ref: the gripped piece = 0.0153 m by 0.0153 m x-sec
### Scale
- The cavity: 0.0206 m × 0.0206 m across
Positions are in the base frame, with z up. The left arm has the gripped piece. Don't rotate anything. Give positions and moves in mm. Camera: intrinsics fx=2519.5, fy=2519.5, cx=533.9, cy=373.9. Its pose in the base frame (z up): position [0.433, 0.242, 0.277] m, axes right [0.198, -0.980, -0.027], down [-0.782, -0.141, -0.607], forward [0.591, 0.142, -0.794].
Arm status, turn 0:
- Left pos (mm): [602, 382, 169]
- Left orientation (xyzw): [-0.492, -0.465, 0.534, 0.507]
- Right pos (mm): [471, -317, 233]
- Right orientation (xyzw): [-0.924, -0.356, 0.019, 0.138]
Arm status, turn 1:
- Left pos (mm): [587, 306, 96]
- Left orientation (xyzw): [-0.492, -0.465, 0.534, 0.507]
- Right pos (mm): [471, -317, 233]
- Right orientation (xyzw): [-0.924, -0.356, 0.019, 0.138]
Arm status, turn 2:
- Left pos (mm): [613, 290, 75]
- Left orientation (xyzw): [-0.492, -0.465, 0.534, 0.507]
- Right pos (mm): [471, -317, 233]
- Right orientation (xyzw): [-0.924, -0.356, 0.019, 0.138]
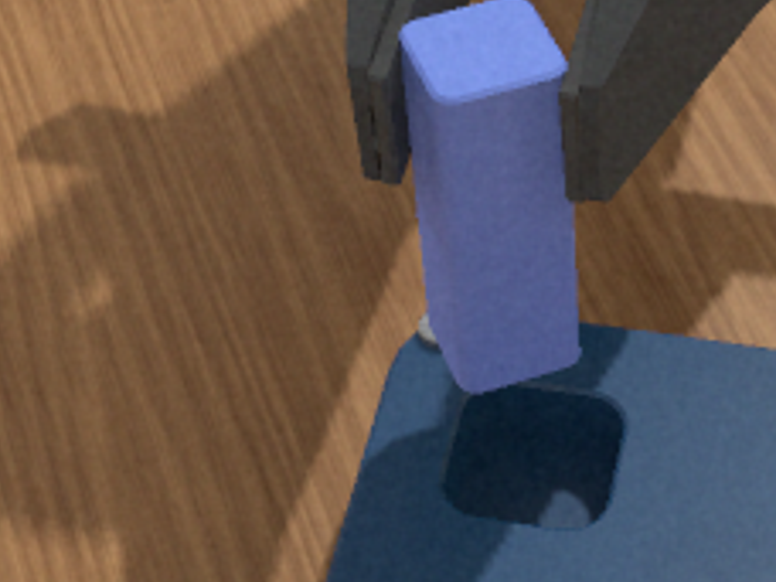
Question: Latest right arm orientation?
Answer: [-0.924, -0.356, 0.019, 0.138]
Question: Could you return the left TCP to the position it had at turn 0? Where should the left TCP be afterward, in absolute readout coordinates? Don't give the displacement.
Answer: [602, 382, 169]
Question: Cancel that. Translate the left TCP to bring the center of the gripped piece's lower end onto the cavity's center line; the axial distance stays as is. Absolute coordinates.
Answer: [609, 286, 75]
